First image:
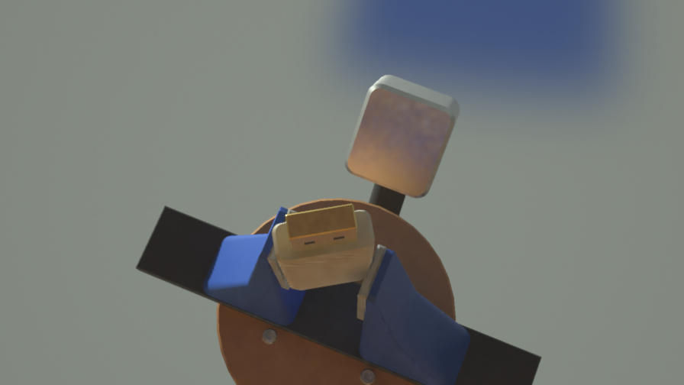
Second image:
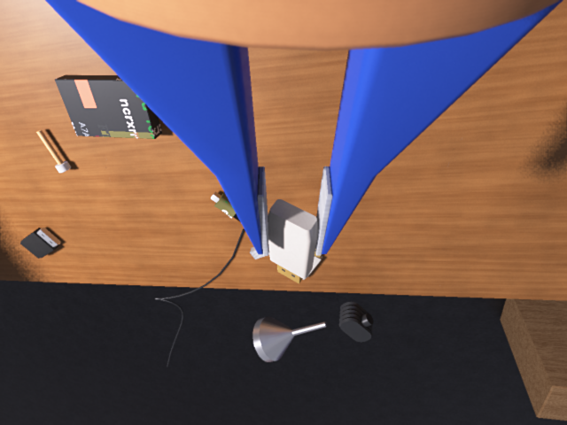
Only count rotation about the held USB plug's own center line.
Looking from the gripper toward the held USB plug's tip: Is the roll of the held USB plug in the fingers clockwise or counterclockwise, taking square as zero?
Clockwise
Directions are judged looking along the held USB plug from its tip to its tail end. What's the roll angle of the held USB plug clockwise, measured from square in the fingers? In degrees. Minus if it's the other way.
-32
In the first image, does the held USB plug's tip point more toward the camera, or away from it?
Toward
